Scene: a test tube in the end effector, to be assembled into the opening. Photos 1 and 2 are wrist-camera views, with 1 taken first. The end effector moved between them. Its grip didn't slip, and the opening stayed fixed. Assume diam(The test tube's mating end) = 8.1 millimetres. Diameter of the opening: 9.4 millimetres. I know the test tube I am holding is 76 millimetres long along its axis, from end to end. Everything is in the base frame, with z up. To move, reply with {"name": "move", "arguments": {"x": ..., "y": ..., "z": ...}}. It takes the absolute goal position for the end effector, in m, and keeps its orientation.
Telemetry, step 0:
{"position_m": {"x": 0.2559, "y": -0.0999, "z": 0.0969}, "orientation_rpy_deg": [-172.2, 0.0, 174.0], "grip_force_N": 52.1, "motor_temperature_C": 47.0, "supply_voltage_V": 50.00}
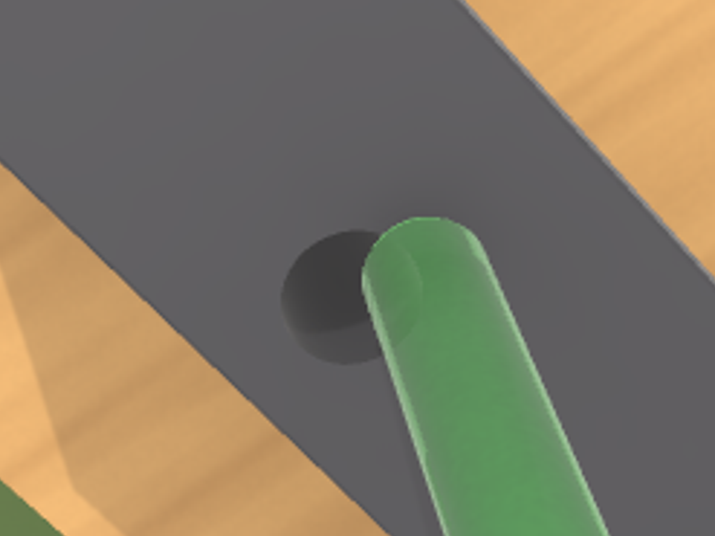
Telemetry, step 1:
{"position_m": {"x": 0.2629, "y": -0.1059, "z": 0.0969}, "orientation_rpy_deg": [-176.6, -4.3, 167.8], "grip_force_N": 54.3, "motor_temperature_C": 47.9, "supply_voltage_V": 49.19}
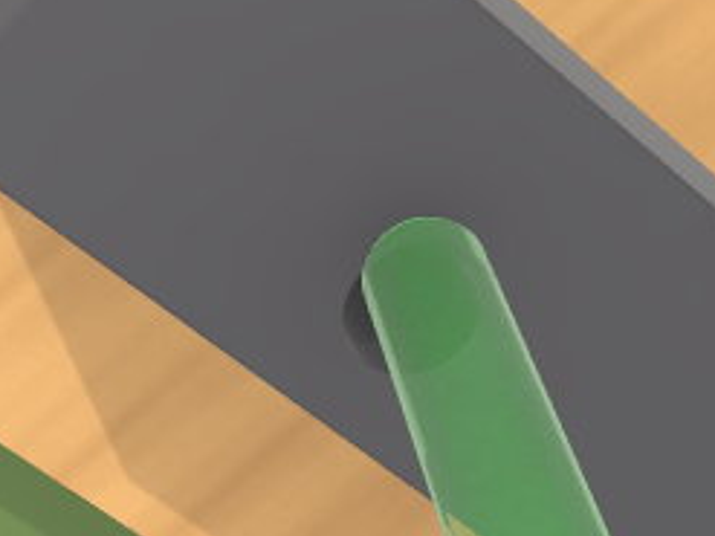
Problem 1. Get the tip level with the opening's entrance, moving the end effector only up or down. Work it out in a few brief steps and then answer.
Now at {"x": 0.2629, "y": -0.1059, "z": 0.0969}
Move by {"x": 0.0000, "y": 0.0000, "z": -0.0015}
x: 0.2629 + 0.0000 = 0.2629
y: -0.1059 + 0.0000 = -0.1059
z: 0.0969 - 0.0015 = 0.0954
So: {"name": "move", "arguments": {"x": 0.2629, "y": -0.1059, "z": 0.0954}}
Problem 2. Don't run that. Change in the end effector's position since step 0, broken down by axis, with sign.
{"x": 0.0070, "y": -0.0060, "z": 0.0000}
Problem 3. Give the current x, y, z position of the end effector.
{"x": 0.2629, "y": -0.1059, "z": 0.0969}
